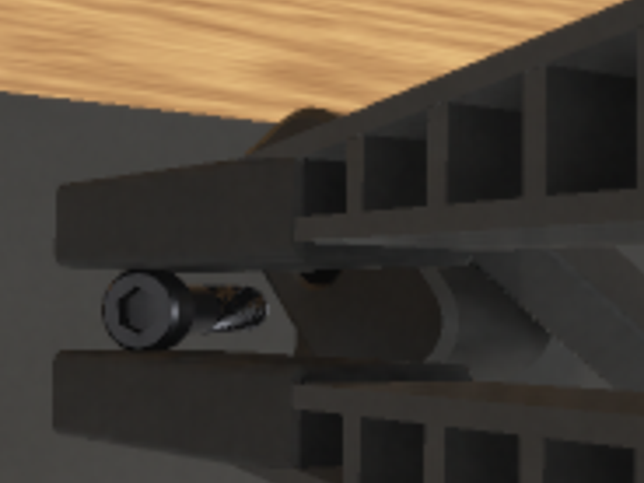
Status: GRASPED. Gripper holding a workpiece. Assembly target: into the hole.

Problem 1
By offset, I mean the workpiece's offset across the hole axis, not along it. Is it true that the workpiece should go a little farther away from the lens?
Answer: No
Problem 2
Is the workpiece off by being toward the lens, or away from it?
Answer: Away from the lens, 3.0 mm.
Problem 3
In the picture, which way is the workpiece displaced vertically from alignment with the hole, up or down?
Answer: Down
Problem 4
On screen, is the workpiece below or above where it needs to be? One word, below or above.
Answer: below
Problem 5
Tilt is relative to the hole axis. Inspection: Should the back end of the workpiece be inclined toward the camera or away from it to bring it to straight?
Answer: The back end should be inclined 14° away from the camera.
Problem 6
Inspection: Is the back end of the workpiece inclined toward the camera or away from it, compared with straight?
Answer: The back end is inclined 14° toward the camera.
